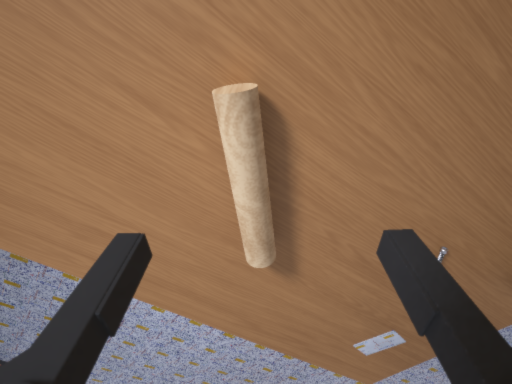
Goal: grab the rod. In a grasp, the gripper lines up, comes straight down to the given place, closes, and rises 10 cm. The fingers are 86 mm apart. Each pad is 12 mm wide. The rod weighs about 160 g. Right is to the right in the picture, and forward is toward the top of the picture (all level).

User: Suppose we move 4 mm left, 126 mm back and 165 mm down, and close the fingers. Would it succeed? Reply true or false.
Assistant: true

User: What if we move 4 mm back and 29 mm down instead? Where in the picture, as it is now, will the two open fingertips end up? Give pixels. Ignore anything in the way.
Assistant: [173, 206] and [352, 203]

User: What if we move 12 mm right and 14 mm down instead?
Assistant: [188, 220] and [393, 218]

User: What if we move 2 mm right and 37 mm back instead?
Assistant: [172, 302] and [361, 301]

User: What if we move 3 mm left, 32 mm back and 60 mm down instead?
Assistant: [190, 213] and [323, 211]

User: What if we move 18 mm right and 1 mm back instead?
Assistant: [196, 246] and [426, 243]

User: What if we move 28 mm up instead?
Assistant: [112, 316] and [420, 314]

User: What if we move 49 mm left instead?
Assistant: [21, 243] and [247, 240]

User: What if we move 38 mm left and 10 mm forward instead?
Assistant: [37, 223] and [278, 219]
